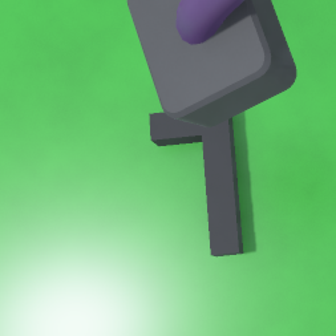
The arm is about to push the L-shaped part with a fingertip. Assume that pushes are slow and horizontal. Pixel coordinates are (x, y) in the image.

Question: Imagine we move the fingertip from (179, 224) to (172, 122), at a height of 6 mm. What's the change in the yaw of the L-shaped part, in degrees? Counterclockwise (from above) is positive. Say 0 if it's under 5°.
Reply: -10
